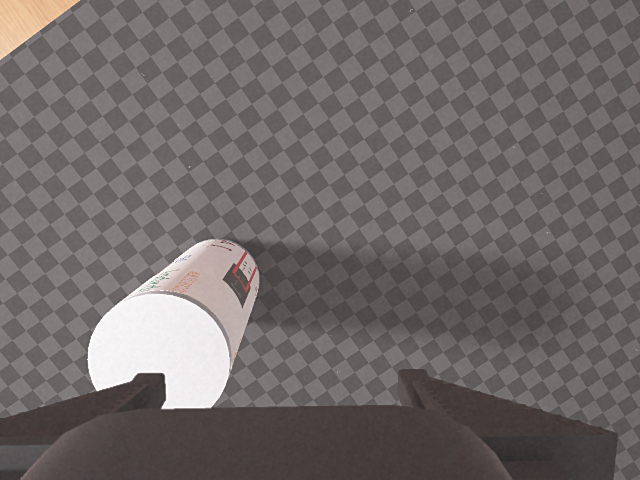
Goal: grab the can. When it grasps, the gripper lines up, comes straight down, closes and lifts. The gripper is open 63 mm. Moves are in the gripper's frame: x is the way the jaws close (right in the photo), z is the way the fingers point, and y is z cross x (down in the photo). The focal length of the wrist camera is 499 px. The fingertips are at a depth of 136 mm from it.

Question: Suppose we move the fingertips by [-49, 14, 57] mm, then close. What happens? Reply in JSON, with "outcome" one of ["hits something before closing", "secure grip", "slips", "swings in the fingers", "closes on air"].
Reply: {"outcome": "secure grip"}
